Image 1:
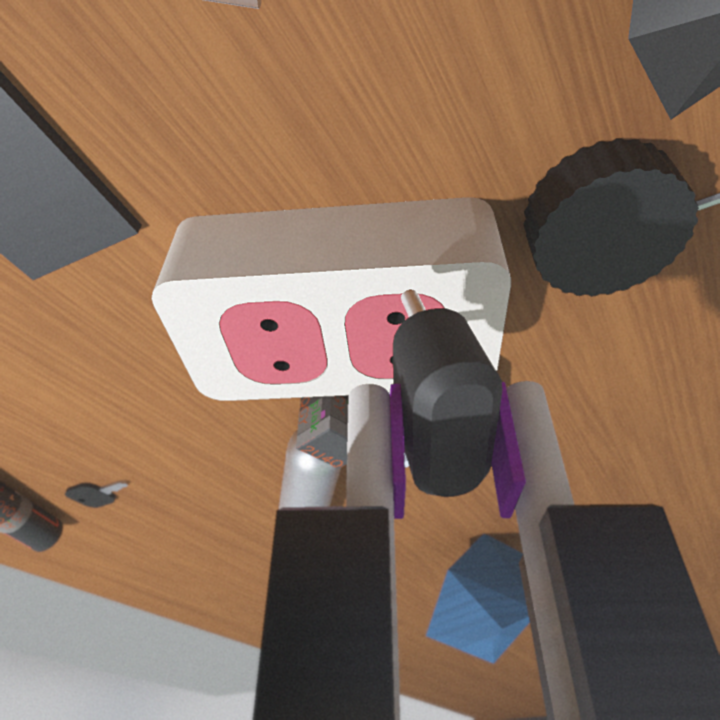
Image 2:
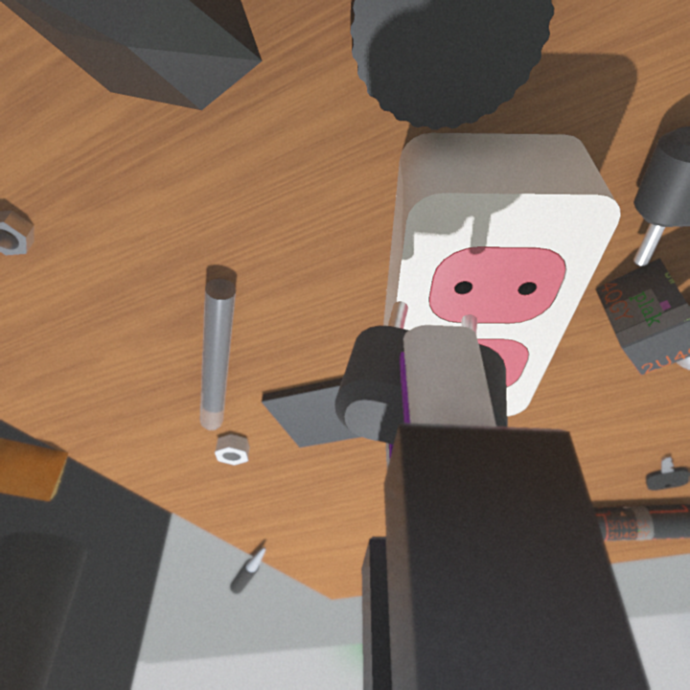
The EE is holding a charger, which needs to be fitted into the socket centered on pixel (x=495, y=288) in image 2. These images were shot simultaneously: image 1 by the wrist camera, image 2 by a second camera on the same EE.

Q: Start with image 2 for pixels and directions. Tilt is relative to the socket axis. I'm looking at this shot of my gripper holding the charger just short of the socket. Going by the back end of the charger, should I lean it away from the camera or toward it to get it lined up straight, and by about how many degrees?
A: Away from the camera, 14.1°
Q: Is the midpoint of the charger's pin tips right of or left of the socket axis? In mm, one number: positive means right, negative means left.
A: -17.8
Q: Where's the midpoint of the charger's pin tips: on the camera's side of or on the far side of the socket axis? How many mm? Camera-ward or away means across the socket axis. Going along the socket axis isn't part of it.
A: camera's side, 9.5 mm
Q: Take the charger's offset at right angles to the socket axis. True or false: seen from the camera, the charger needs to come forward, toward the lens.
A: False
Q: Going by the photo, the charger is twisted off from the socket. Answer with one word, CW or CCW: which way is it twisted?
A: CW
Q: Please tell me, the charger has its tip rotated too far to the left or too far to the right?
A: Too far to the right.
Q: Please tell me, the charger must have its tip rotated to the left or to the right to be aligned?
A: To the left.
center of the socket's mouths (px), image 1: (397, 340)
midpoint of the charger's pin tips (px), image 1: (409, 327)
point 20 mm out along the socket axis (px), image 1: (399, 391)
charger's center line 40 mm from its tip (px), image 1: (453, 431)
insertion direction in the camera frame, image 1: [0.01, -0.76, 0.65]
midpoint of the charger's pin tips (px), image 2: (435, 313)
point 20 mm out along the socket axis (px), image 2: (508, 338)
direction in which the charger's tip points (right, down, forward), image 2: [0.22, -0.61, 0.76]
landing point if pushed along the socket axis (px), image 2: (430, 278)
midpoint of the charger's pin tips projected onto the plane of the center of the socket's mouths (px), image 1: (406, 291)
